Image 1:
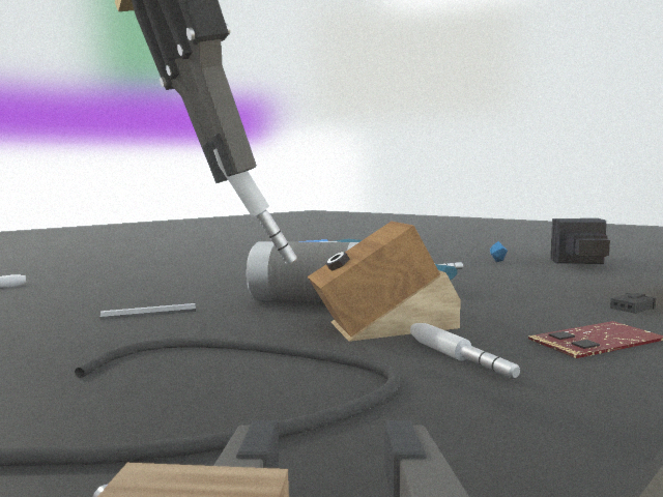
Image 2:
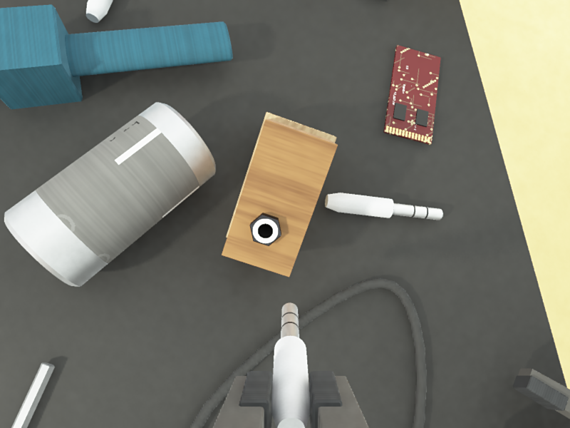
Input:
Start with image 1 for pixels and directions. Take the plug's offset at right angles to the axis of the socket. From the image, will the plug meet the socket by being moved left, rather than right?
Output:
No

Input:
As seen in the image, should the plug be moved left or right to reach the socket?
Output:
Right

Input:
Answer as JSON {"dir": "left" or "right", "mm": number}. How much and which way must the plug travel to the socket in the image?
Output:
{"dir": "right", "mm": 20.6}

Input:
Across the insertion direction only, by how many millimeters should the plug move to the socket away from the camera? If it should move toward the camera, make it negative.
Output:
+21.4 mm
